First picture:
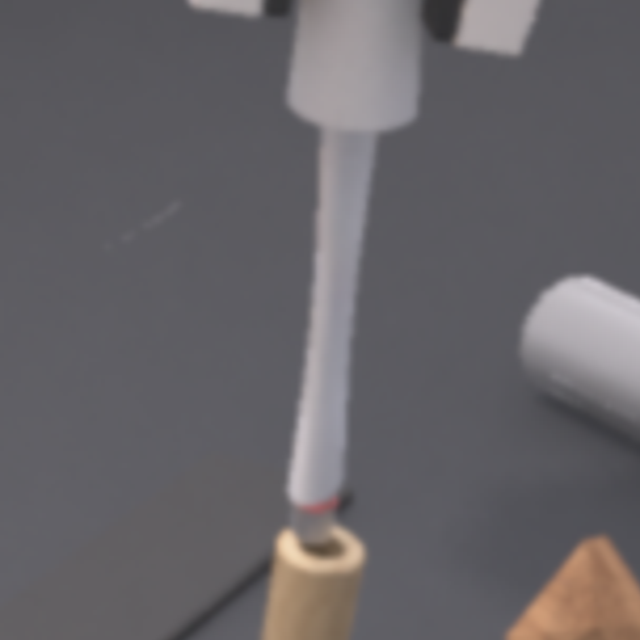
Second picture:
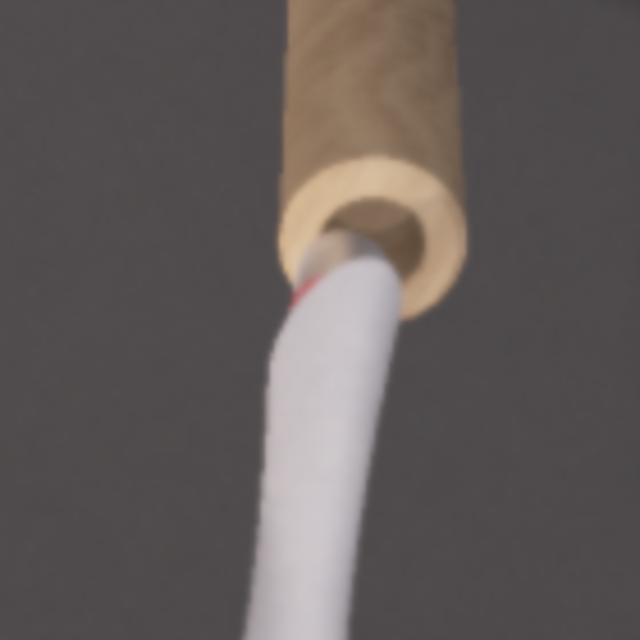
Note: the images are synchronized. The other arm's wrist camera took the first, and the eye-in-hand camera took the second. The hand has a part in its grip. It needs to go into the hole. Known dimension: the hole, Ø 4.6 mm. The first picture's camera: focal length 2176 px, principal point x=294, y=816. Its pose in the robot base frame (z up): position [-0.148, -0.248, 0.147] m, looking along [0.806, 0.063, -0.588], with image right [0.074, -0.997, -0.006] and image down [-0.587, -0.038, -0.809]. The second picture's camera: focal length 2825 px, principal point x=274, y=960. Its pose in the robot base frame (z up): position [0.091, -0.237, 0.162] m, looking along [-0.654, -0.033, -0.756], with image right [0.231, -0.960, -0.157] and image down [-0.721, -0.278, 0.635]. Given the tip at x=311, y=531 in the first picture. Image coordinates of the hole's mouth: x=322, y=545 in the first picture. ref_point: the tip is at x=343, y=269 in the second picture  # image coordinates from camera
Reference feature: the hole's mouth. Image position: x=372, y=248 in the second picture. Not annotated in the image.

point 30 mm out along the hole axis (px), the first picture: x=373, y=249
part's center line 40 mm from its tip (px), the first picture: x=350, y=122
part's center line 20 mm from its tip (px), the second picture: x=306, y=545
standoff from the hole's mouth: 1.6 mm
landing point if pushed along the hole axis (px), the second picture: x=344, y=250
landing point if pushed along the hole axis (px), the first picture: x=309, y=545

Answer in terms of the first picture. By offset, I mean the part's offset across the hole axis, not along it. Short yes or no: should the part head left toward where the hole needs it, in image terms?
No

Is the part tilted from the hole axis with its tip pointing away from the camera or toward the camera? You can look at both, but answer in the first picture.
away

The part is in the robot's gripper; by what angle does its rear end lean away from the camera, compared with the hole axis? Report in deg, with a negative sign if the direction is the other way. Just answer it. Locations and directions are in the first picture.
-2

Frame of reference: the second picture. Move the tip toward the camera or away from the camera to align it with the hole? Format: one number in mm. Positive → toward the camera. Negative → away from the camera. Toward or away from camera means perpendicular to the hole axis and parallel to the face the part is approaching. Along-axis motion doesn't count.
0.1
